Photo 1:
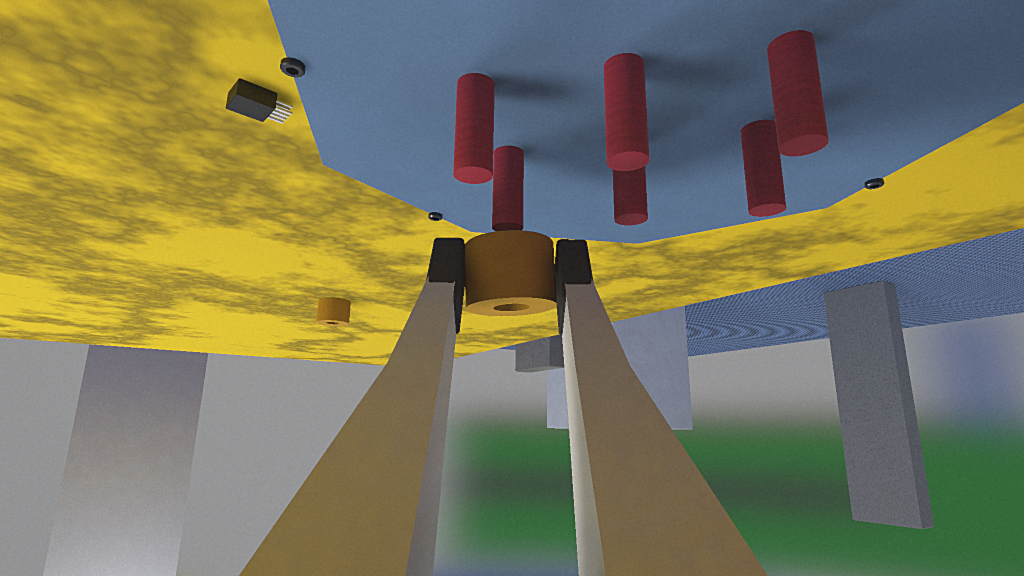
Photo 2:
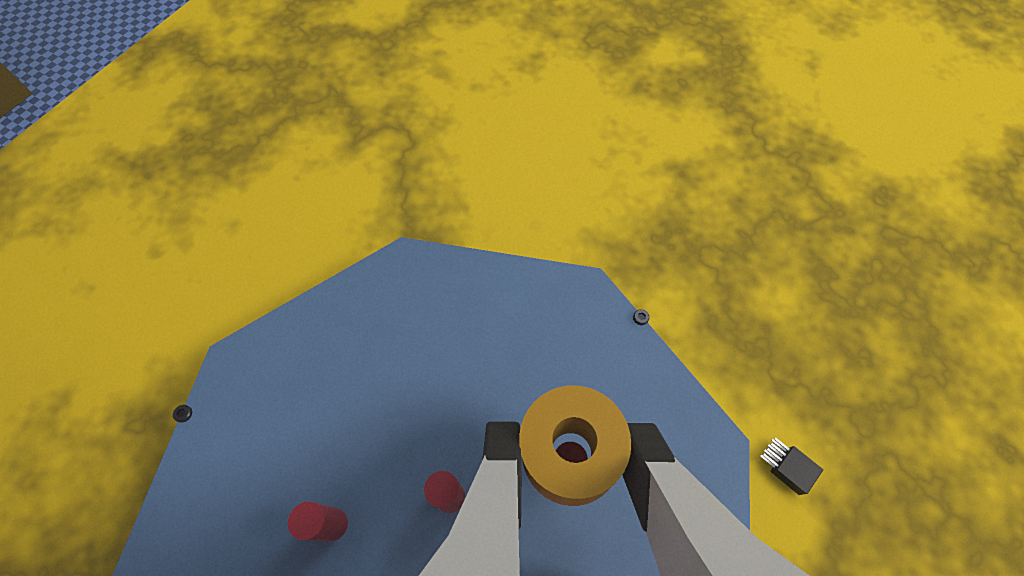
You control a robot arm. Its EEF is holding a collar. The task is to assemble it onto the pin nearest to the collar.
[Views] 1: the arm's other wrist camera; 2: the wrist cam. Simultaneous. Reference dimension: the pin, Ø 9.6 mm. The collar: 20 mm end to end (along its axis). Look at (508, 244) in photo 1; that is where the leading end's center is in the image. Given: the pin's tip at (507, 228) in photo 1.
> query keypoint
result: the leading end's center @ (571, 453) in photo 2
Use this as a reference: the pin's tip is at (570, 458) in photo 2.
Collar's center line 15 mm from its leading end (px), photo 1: (510, 292)
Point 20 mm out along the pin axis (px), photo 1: (506, 291)
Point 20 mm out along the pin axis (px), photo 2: (579, 446)
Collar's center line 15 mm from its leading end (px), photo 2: (573, 443)
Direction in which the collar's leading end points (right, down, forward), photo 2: [0.05, 0.44, 0.90]
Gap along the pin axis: 5.2 mm
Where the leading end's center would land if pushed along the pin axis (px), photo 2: (569, 456)
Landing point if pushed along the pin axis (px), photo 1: (509, 228)
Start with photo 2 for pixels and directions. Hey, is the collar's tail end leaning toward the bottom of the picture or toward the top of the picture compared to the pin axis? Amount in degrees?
Up, 1°
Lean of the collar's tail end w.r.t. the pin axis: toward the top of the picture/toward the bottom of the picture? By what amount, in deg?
Up, 1°
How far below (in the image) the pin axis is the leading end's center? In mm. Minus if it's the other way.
-0.7
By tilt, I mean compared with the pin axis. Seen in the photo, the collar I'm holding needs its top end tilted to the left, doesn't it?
No
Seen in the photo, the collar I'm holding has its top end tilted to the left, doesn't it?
Yes
